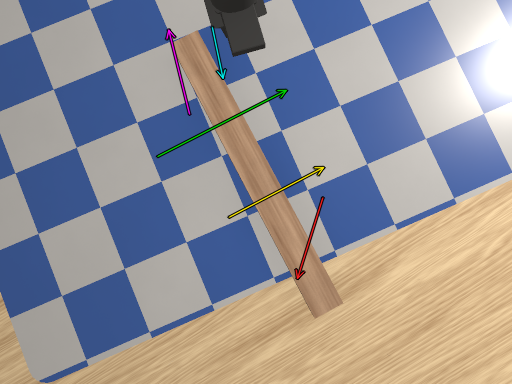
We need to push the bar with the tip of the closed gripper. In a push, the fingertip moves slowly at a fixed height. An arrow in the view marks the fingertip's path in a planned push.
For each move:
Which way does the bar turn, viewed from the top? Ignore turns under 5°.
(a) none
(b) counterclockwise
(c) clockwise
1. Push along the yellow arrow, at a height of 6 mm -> b
